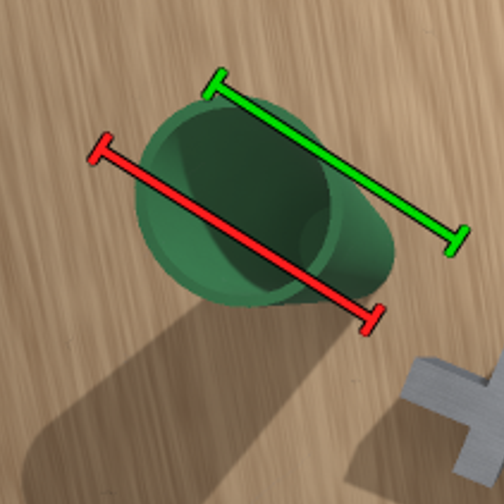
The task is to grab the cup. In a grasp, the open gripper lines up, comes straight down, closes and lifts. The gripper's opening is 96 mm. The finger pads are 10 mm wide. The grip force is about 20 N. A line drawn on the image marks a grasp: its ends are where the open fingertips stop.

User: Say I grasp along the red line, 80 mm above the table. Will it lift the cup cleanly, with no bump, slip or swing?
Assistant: Yes
